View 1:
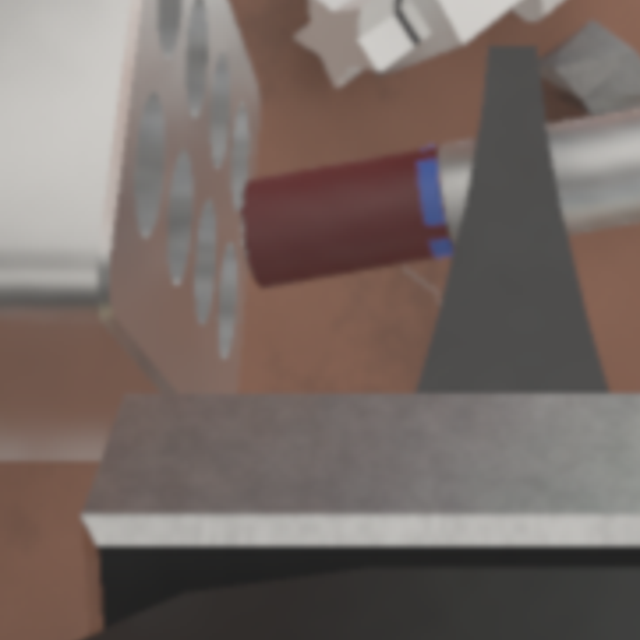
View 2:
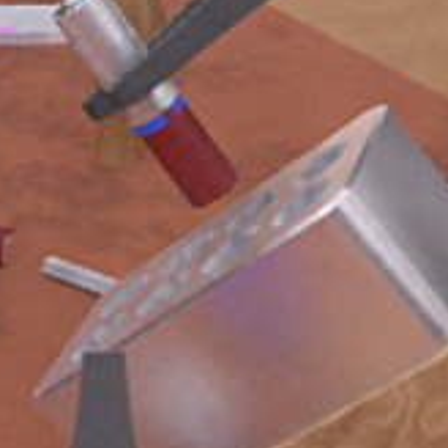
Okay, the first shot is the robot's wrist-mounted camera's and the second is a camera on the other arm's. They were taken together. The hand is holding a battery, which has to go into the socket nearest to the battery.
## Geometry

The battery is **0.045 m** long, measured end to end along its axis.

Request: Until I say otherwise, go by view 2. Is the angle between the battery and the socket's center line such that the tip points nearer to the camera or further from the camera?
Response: Further
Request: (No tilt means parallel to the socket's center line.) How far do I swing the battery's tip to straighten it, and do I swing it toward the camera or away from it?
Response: 11°, toward the camera
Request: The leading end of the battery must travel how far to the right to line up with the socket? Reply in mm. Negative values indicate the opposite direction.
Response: 3
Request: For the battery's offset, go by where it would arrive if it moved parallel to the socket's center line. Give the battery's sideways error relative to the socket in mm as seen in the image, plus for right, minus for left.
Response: -3 mm
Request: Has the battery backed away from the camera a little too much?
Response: Yes
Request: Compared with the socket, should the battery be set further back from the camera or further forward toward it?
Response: Further forward
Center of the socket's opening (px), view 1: (180, 216)
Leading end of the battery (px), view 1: (252, 234)
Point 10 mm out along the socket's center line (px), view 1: (284, 216)
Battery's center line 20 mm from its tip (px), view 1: (453, 198)
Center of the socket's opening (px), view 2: (252, 209)
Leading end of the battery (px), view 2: (215, 191)
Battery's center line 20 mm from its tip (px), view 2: (152, 106)
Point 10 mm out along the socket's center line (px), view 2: (218, 166)
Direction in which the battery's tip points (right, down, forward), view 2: [0.58, 0.79, 0.21]
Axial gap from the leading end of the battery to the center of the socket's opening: 7 mm
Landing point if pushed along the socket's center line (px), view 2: (237, 218)
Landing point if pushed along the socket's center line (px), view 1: (186, 234)
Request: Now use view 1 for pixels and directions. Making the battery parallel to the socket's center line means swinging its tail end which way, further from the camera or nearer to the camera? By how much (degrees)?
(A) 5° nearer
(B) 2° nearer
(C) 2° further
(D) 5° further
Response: D
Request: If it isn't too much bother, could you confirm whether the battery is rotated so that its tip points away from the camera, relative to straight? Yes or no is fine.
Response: Yes
